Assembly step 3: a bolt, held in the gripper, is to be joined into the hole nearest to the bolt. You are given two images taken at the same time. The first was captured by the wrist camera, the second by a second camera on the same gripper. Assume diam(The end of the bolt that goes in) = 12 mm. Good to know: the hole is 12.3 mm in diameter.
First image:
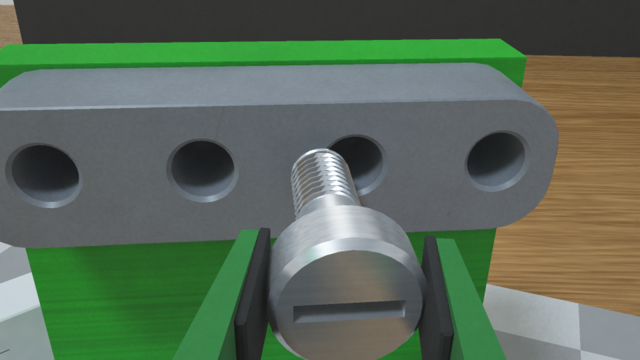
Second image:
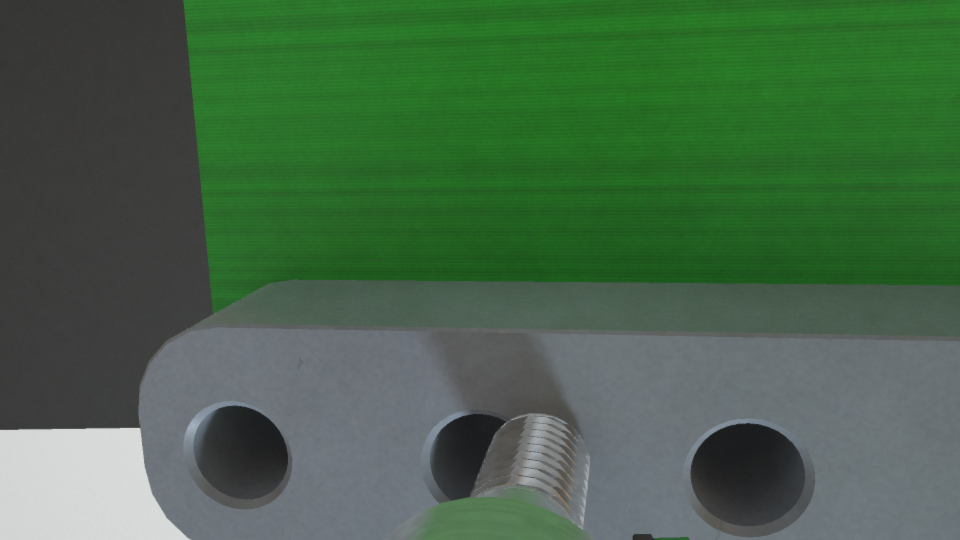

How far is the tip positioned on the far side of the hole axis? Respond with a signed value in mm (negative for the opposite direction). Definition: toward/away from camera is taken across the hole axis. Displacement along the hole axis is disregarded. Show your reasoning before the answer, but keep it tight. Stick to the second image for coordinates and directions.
The second image: tip at (538, 459), hole at (480, 466)
The first image: tip at (319, 173), hole at (353, 166)
Let g be the gap along the axis, d the offset away from the second image's camera, and s the offset to the right in the second image
s ≈ 6.1 mm
In the second image it looks -3.3 mm out along the axis: 0.45 g + 0.89 d - 0.06 s = -3.3
In the first image it looks -0.8 mm out along the axis: 0.46 g - 0.71 d - 0.53 s = -0.8
Solving: g = 0.1 mm, d = -3.4 mm
Final answer: -3.4
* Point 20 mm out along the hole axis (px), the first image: (371, 217)
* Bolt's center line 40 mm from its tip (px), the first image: (347, 301)
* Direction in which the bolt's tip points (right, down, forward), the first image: [-0.10, -0.46, 0.88]
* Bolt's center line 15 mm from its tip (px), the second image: (523, 523)
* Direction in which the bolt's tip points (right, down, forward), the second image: [0.17, -0.21, 0.96]
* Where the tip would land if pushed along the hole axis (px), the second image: (538, 458)
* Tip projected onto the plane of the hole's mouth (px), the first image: (319, 173)
